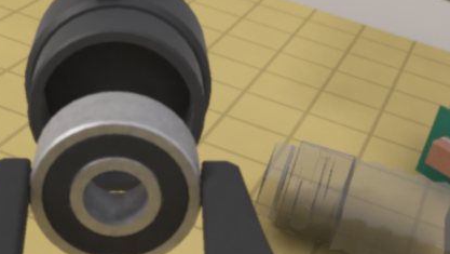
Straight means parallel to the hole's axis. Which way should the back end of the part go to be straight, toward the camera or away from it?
Toward the camera, by 3°.
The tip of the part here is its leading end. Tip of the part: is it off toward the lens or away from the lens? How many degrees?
Toward the lens, 3°
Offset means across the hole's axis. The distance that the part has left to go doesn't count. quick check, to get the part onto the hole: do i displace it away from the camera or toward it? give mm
toward the camera, 2.1 mm
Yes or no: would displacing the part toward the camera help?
Yes
